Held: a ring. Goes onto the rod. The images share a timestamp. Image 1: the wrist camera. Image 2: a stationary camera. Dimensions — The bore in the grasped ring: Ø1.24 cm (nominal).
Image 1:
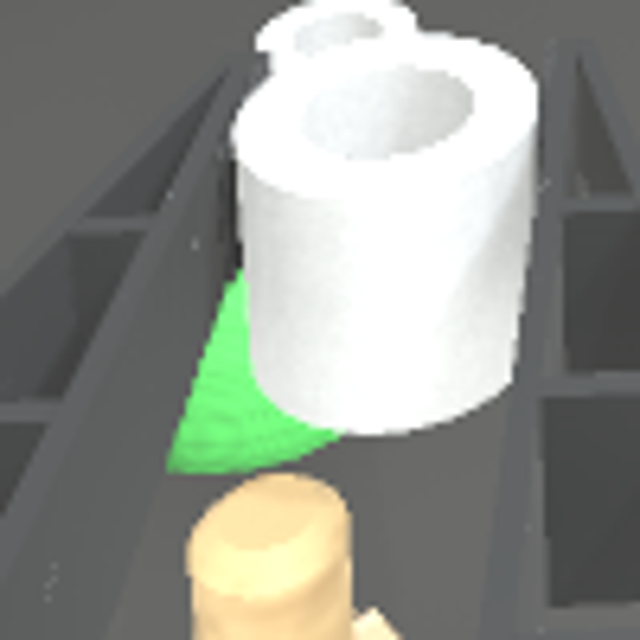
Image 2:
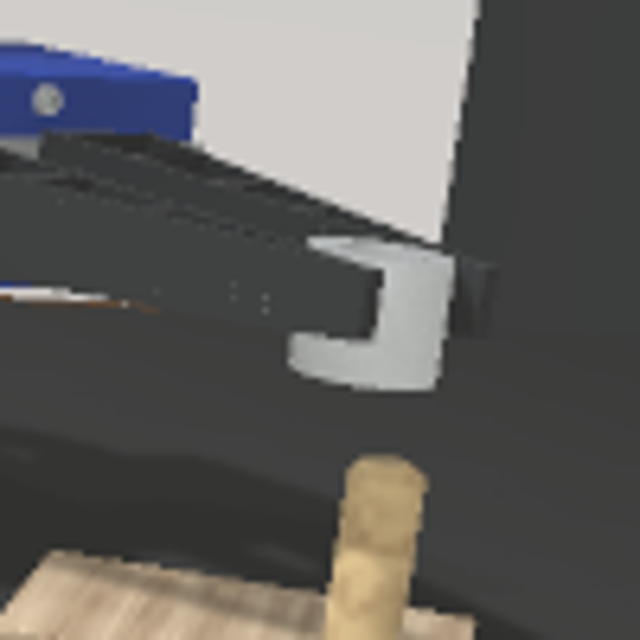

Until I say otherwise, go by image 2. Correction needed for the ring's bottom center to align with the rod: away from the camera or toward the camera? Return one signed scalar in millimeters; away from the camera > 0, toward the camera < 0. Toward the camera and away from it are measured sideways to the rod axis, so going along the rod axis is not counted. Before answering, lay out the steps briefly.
Image 2: bottom at (362, 374), rod at (389, 462)
Image 1: bottom at (401, 331), rod at (267, 511)
Let g be the gap along the axis, d the offset away from image 2's camera, and s the offset to the right in image 2
s ≈ -5.9 mm
In image 2 it looks 11.9 mm out along the axis: 0.98 g + 0.19 d = 11.9
In image 1 it looks 10.4 mm across the axis (right is positive): -0.91 d - 0.41 s = 10.4
Solving: g = 13.8 mm, d = -8.8 mm
Answer: 8.8
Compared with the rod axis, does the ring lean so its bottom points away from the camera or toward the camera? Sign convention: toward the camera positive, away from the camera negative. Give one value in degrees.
0
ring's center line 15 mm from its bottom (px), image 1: (390, 149)
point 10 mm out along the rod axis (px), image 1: (258, 394)
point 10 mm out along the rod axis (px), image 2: (399, 396)
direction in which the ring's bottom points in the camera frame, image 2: [-0.12, 0.96, 0.25]
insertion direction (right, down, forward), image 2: [-0.12, 0.96, 0.25]
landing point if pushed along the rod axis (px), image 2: (347, 467)
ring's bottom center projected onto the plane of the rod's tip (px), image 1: (410, 492)
